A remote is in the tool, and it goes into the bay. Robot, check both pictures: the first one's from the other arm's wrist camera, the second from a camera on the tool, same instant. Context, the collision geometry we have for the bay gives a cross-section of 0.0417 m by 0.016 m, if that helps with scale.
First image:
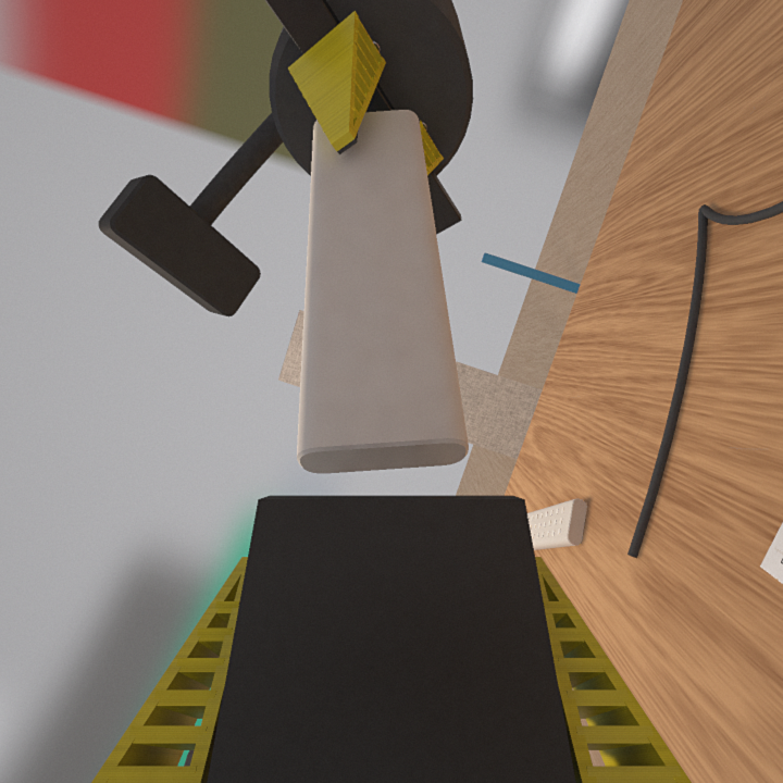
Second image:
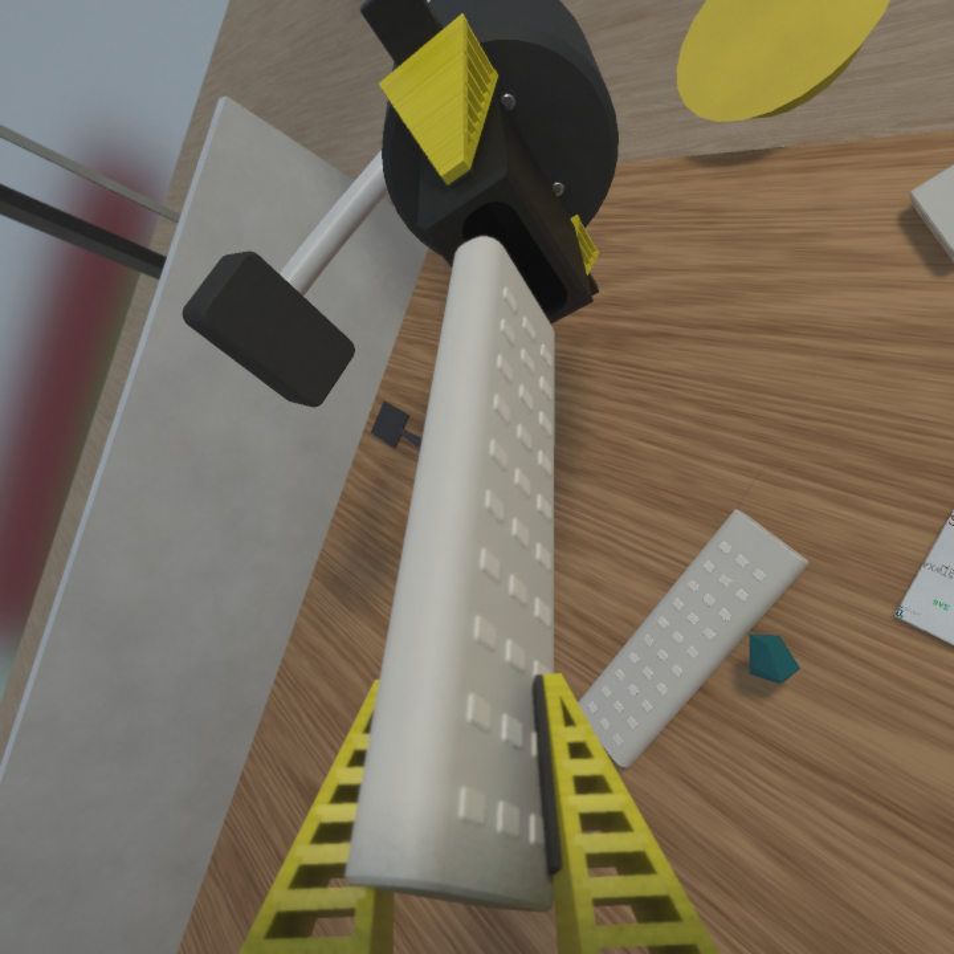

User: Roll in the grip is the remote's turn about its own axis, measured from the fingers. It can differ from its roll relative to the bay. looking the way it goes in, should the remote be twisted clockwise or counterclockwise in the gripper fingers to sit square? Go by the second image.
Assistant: clockwise

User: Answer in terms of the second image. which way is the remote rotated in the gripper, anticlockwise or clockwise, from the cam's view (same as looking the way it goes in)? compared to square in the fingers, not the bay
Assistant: anticlockwise

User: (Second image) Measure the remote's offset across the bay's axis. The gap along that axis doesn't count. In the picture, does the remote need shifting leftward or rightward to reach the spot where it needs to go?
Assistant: It needs shifting rightward.

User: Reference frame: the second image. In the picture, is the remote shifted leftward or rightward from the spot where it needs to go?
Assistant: It's shifted leftward.

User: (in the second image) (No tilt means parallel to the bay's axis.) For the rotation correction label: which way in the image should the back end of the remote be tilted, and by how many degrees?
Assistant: Right, 7°

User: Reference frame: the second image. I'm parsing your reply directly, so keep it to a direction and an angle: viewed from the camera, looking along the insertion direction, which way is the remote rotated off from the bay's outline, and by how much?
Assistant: clockwise 3°

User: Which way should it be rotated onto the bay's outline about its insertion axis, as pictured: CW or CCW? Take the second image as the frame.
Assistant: CCW

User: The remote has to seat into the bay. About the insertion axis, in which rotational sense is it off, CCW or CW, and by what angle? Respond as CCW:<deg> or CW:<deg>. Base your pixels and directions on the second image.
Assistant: CW:3
